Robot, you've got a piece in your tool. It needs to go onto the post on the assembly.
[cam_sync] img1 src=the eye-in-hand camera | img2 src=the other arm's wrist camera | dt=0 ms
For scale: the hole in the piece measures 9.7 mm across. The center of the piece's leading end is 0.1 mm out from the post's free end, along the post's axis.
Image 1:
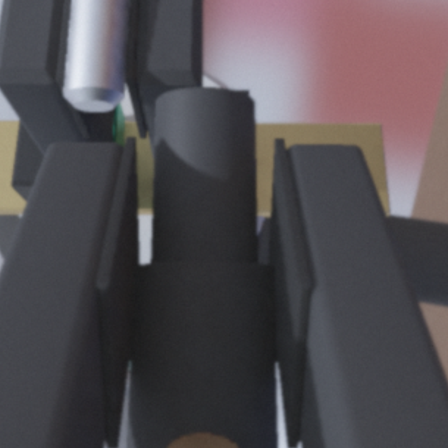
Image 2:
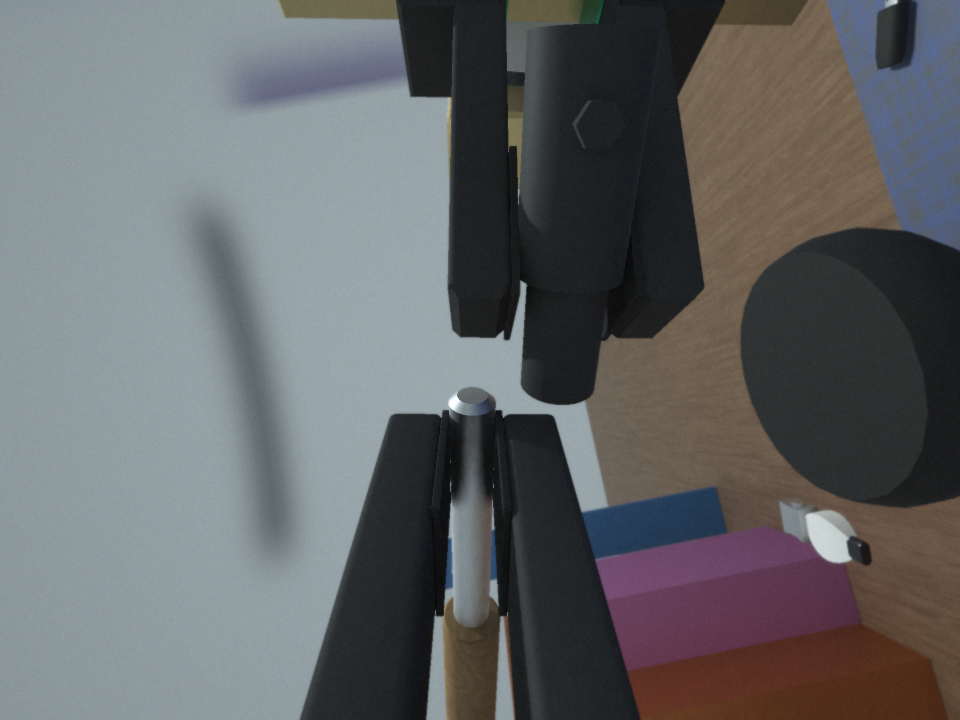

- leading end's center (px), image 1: x=205, y=101
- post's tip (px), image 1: x=93, y=106
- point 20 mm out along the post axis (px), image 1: x=83, y=246
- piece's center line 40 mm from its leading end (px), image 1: x=202, y=415
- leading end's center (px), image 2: x=556, y=385
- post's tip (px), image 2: x=472, y=395
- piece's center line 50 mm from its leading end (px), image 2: x=586, y=96
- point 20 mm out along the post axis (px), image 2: x=472, y=296
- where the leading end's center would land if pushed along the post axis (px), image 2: x=556, y=386
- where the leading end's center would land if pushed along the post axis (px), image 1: x=205, y=100
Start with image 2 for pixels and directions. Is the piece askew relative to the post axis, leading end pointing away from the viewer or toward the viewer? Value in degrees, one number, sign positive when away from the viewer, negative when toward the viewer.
0
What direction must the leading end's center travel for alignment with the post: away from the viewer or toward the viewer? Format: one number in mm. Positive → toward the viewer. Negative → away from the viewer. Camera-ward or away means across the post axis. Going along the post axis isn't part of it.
5
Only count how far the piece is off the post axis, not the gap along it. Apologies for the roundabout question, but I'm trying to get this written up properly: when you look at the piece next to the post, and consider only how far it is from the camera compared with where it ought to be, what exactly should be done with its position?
Move it closer to the camera
